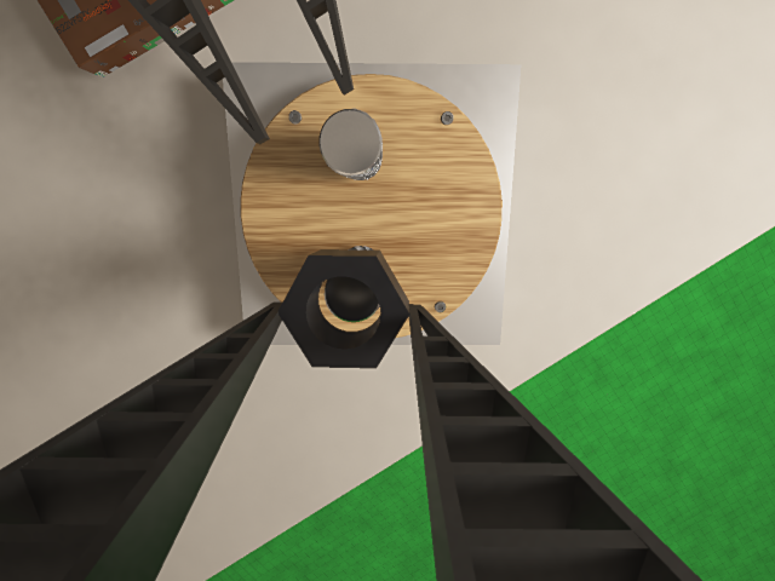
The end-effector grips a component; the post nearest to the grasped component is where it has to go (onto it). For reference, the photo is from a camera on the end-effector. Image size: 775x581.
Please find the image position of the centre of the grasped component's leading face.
(351,299)
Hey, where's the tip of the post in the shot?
(352,295)
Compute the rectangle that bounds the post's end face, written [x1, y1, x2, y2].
[325, 268, 379, 321]
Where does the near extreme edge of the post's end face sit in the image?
(360,269)
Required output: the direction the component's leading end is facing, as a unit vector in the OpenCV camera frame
[0.04, -0.20, 0.98]
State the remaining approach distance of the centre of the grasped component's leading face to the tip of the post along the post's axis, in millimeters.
7.0 mm
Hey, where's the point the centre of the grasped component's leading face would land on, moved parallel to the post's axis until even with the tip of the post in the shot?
(352,295)
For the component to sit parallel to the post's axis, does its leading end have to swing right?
No
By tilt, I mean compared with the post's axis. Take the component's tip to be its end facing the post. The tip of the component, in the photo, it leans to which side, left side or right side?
right
